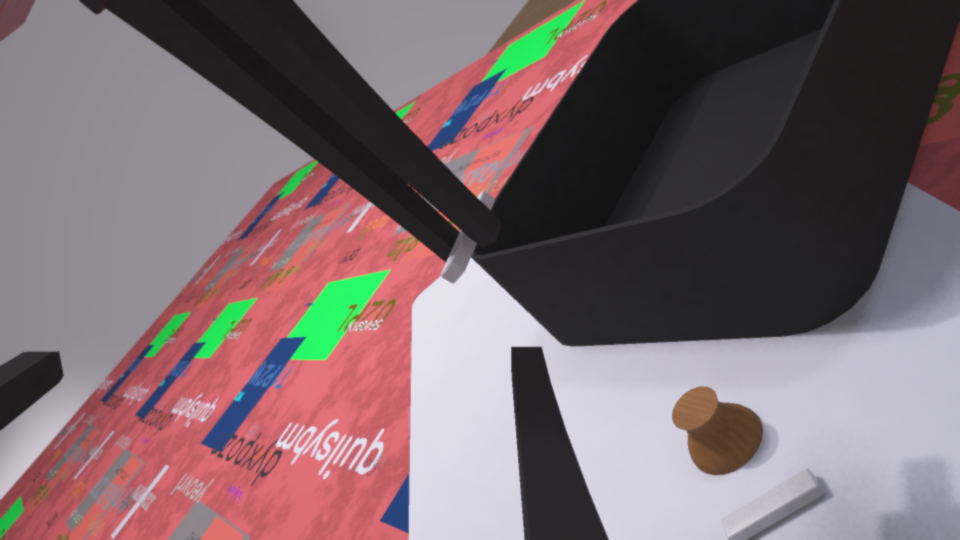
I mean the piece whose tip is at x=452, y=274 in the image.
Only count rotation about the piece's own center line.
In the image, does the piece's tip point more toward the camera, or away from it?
toward
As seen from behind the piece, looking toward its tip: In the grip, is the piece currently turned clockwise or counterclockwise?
clockwise
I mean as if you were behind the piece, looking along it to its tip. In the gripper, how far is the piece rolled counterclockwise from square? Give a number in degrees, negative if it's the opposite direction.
-18
